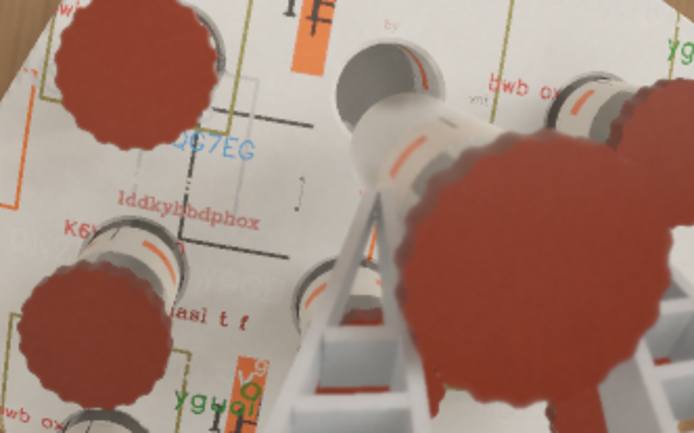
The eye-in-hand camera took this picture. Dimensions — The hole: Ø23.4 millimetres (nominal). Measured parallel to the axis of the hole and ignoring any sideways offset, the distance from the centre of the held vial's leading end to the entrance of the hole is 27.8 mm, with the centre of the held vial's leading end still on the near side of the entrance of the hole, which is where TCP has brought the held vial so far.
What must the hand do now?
Move the held vial 8 mm up in the image. Then push it straight in.
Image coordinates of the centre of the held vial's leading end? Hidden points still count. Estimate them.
(407, 150)
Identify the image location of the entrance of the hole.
(388, 95)
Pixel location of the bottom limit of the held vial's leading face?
(406, 202)
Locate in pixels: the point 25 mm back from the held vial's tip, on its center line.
(433, 175)
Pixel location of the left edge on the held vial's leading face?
(354, 151)
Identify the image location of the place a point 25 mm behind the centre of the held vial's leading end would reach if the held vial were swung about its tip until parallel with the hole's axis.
(433, 175)
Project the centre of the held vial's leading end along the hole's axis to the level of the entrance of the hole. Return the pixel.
(387, 131)
